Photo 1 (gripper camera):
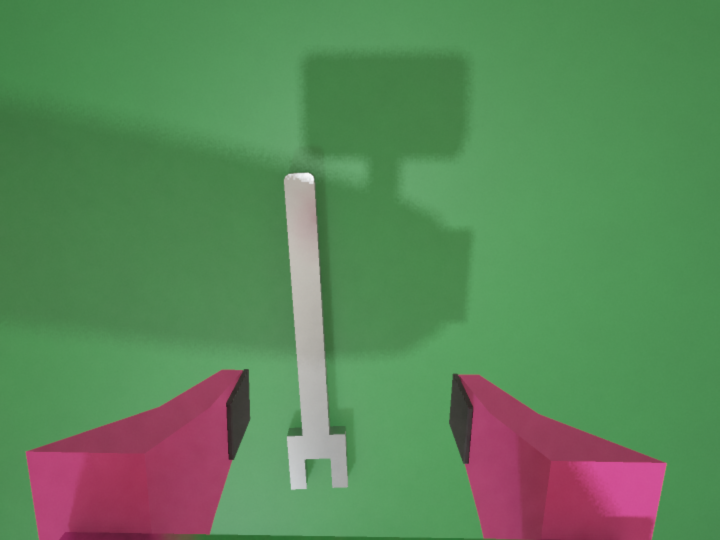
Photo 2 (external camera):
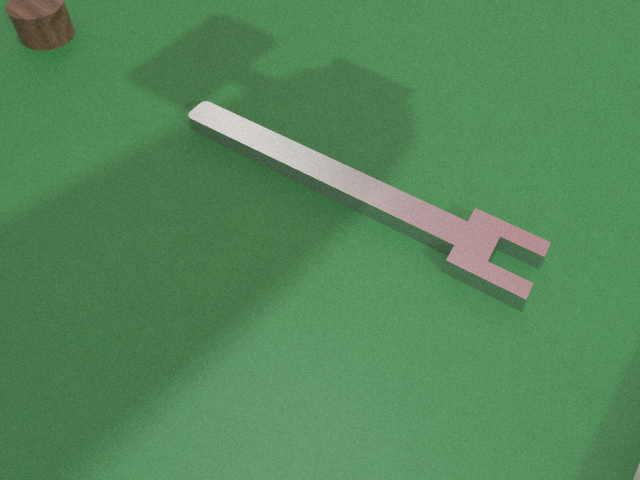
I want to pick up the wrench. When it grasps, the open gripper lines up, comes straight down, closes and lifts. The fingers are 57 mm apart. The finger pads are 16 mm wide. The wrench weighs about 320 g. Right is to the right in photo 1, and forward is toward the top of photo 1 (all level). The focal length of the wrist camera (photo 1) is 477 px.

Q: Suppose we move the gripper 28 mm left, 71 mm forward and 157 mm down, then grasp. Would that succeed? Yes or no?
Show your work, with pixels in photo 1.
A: Open fingertips: (253, 146) and (353, 149)
Their height above the table: 5 mm
Way in: clear.
Between the pads: nothing. They close 6 mm to the side of it.
Answer: No
